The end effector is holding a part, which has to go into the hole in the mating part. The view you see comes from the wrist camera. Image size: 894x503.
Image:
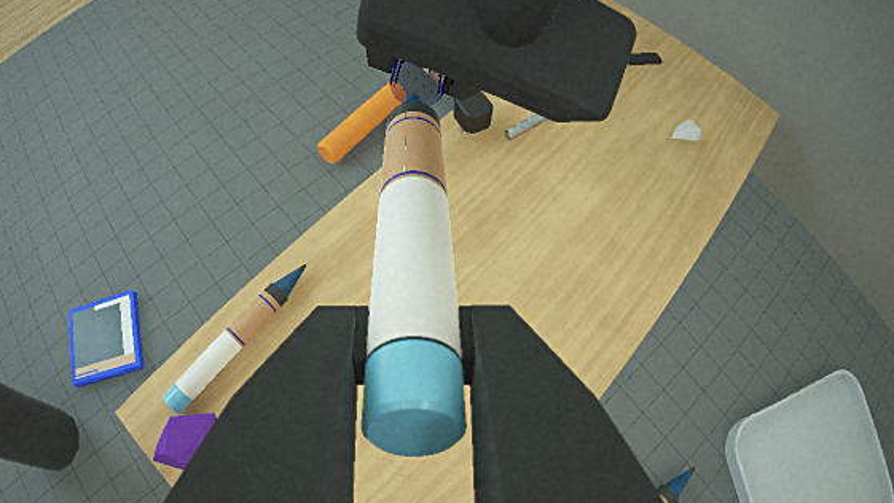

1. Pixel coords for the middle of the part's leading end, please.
(413, 94)
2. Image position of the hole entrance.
(417, 85)
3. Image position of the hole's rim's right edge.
(439, 90)
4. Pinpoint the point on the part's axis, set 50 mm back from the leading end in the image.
(413, 156)
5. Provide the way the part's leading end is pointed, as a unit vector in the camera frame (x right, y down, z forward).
[0.00, -0.70, 0.71]
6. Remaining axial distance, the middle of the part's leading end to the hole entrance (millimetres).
13.8 mm
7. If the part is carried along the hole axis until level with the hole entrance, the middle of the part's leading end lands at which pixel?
(417, 76)
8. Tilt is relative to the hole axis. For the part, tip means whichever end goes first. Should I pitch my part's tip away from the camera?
No.
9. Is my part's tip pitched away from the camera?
Yes.
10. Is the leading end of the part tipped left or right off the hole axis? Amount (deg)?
Left, 5°
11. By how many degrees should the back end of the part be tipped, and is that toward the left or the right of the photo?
5°, toward the left.
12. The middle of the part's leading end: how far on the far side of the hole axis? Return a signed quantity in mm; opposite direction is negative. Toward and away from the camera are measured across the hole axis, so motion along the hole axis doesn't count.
-4.4
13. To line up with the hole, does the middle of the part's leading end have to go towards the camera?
No
